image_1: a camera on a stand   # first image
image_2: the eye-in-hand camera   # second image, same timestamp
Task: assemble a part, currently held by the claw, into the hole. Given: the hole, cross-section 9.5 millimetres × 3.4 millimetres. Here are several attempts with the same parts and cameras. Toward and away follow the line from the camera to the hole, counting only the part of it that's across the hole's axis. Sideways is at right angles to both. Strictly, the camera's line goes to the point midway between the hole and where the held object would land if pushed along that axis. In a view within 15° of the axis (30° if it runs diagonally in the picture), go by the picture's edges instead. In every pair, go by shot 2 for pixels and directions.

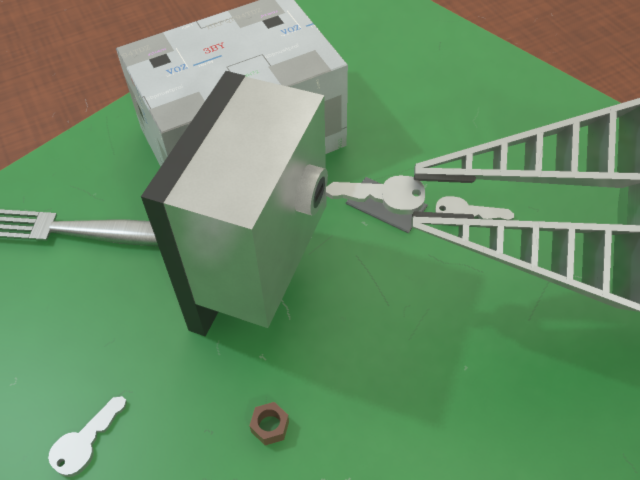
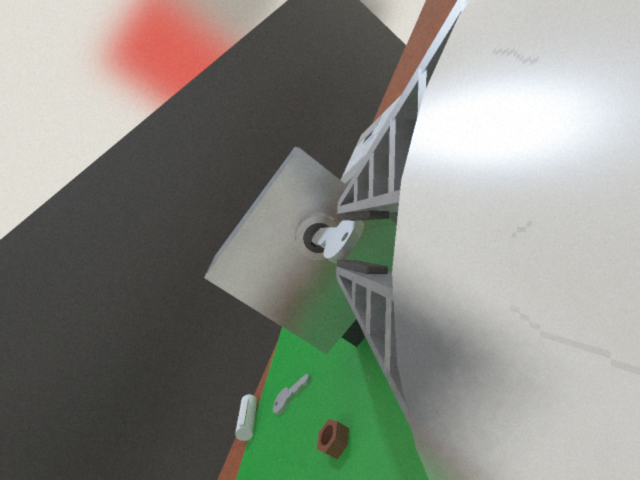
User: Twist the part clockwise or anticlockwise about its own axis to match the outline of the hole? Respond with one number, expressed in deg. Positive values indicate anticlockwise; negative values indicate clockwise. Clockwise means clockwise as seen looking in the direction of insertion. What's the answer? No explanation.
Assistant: -2
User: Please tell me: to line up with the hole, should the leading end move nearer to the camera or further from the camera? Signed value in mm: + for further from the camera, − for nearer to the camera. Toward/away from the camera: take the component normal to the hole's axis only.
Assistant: 2

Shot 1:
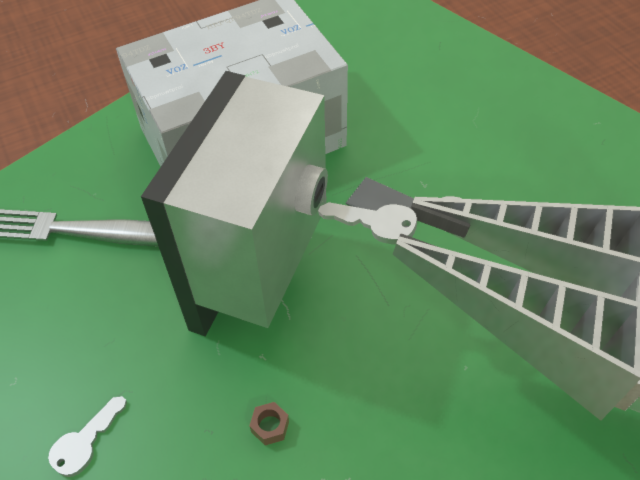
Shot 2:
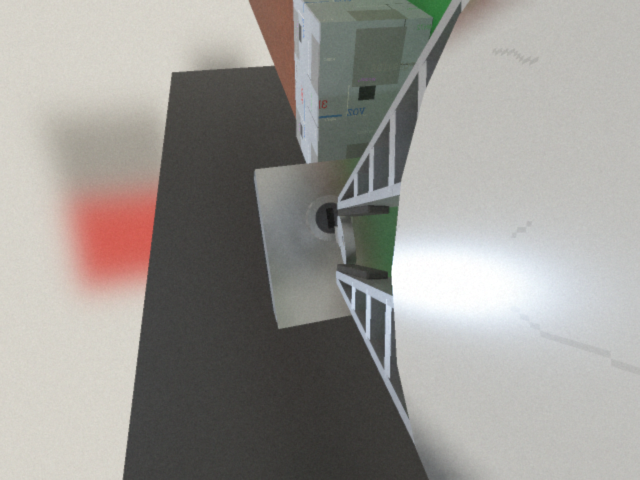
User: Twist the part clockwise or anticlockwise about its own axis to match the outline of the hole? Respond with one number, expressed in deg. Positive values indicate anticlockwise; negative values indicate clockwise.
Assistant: 0
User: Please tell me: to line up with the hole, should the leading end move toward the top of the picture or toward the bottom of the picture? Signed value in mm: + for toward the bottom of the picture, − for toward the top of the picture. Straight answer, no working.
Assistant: -8

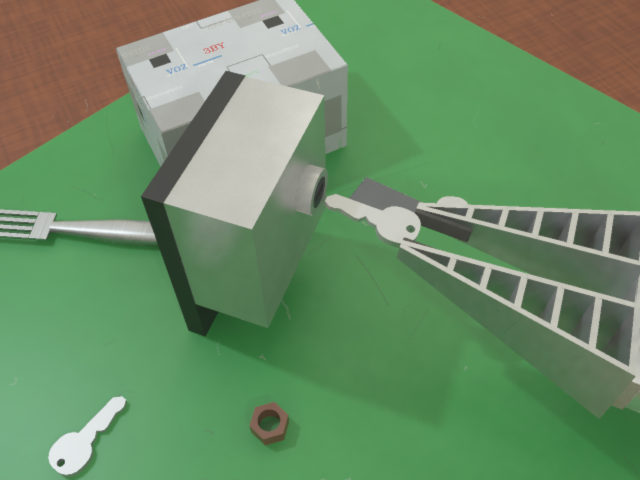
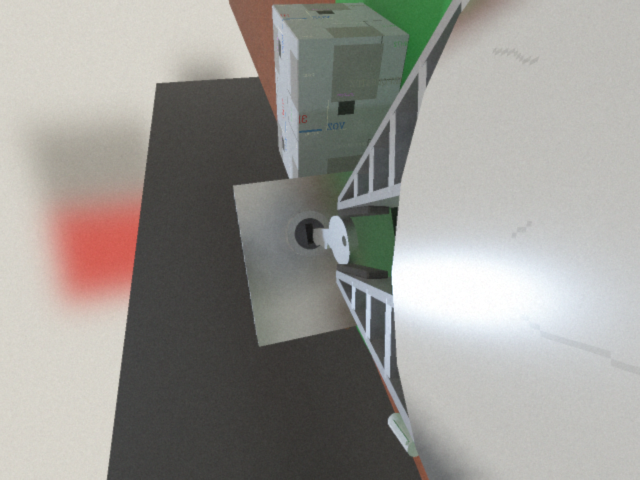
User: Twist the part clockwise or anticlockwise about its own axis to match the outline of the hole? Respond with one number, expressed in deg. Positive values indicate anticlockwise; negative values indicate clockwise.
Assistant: -1
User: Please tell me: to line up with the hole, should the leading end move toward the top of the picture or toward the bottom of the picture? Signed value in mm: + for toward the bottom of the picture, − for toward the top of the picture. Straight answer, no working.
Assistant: -2

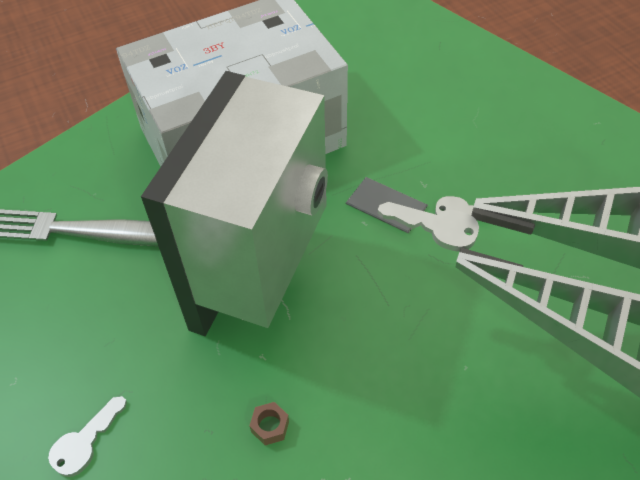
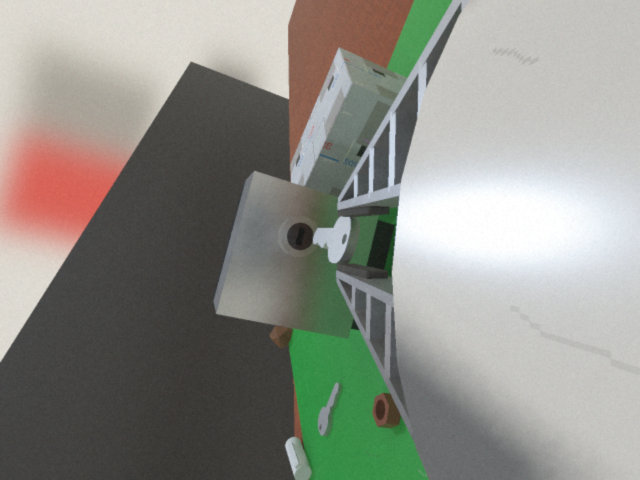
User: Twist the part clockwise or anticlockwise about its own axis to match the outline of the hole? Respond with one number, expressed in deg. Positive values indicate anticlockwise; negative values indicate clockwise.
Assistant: 0
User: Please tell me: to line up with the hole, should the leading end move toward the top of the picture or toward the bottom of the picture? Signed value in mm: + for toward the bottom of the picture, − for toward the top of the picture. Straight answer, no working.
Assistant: 0
